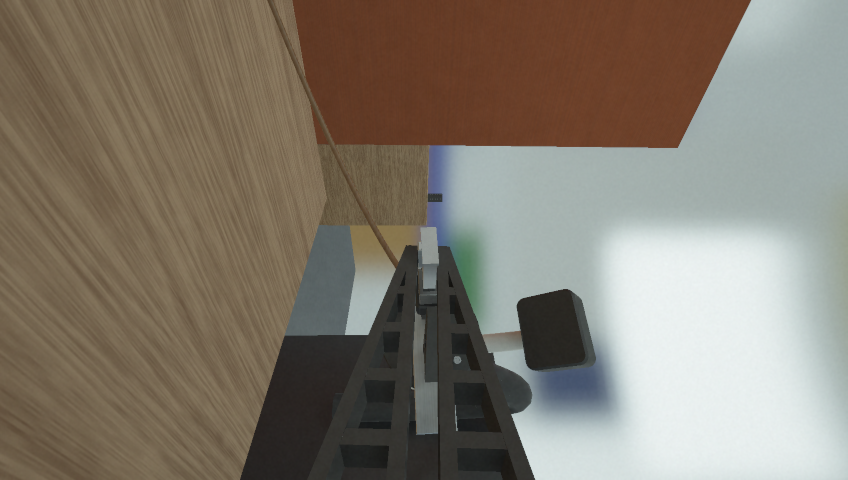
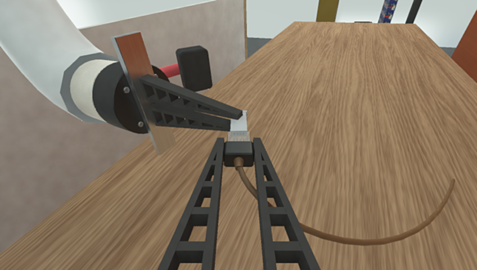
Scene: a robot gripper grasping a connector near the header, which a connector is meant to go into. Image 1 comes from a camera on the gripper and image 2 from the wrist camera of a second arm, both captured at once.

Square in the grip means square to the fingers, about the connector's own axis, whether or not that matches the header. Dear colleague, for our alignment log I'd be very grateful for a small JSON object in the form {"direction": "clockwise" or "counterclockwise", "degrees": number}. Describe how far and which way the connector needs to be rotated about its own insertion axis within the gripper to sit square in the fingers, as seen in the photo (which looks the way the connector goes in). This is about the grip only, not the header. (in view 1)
{"direction": "clockwise", "degrees": 5}
